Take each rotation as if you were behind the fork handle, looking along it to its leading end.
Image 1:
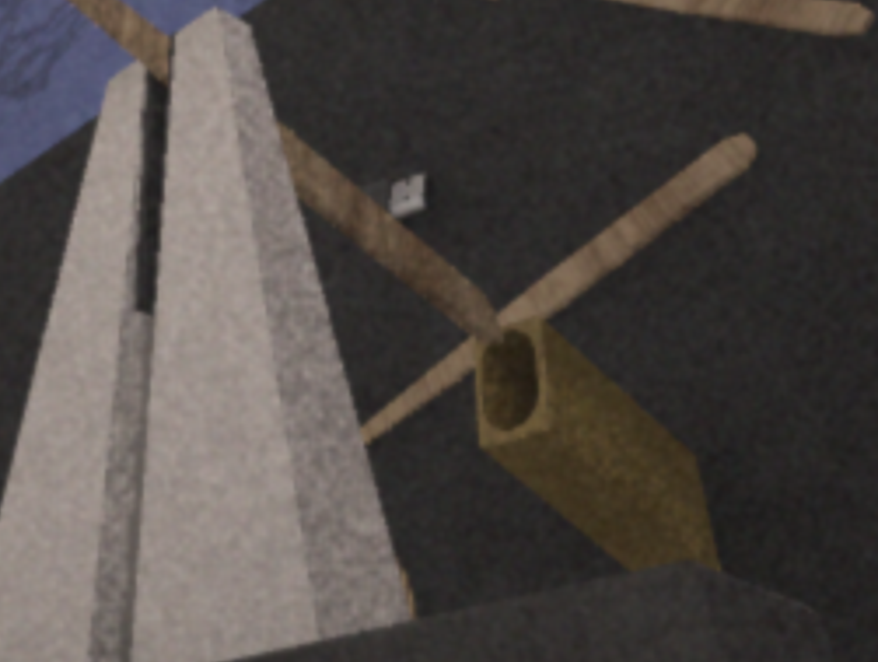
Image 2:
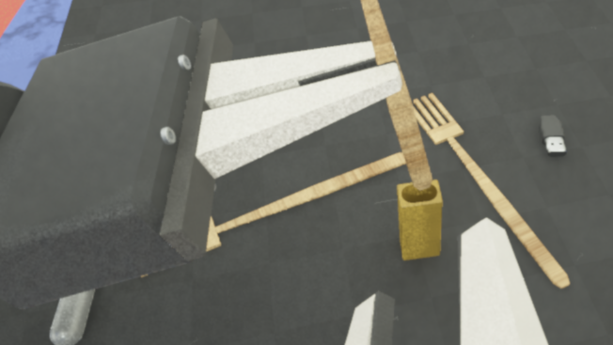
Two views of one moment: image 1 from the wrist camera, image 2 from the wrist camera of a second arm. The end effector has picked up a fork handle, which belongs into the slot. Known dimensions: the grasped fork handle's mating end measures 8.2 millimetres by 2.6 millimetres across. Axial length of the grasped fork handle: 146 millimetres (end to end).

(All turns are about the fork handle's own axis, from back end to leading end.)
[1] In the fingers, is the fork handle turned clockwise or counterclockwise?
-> Counterclockwise
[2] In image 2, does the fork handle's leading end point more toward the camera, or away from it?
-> Away
